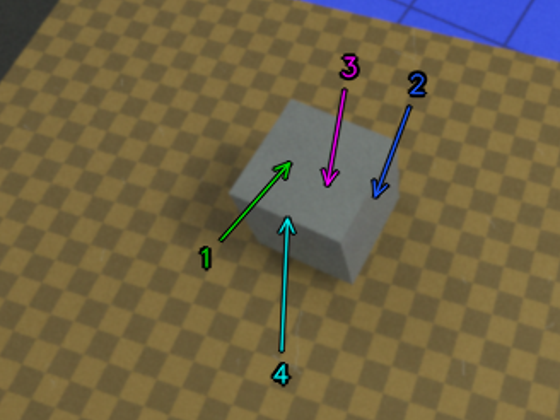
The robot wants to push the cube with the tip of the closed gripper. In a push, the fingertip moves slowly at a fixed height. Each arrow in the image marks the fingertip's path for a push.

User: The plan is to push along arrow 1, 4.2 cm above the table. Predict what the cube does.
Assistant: It slides, and turns clockwise by about 20° (seen from above).
